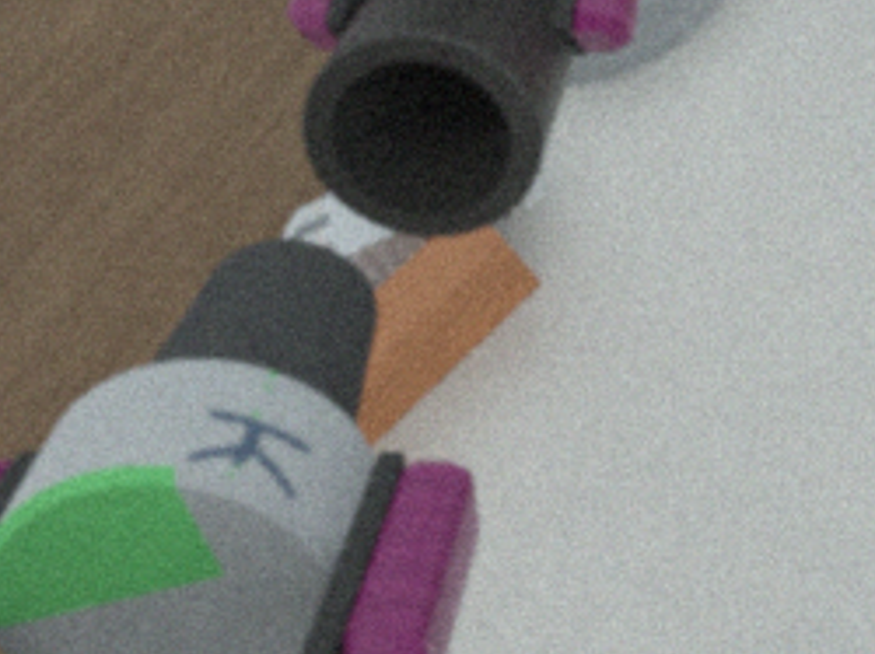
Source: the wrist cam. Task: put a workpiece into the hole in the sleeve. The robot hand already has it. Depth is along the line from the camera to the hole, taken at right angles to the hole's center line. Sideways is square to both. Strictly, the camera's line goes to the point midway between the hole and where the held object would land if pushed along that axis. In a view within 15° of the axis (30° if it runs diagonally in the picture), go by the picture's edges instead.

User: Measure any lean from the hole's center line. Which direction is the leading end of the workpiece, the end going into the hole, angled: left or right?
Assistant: left

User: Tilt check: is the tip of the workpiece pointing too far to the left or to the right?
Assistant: left

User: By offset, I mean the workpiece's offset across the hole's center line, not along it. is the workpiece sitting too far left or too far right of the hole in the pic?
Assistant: too far left

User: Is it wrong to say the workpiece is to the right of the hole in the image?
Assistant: Yes

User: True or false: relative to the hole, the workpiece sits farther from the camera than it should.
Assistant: True

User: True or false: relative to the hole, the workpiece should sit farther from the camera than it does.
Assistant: False

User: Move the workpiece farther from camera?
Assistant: No
